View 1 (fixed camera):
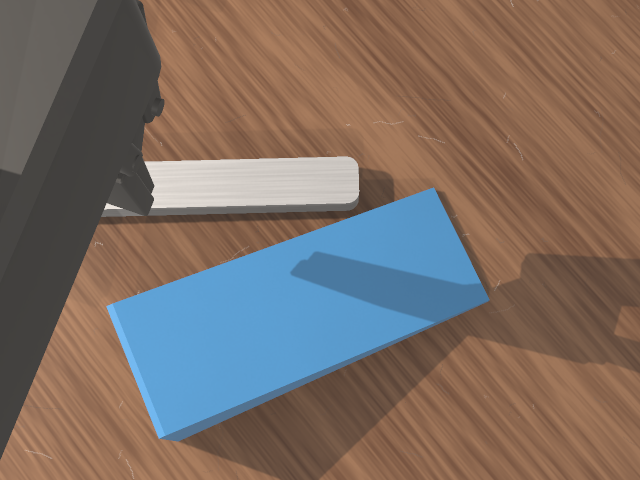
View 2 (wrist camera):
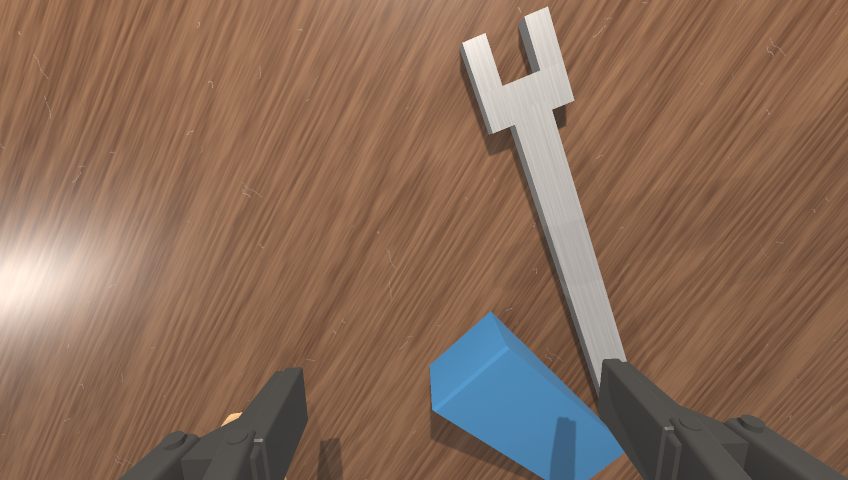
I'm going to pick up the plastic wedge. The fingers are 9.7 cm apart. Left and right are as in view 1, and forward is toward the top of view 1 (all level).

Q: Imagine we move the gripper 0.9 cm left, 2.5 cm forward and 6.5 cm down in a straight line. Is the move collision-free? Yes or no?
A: No
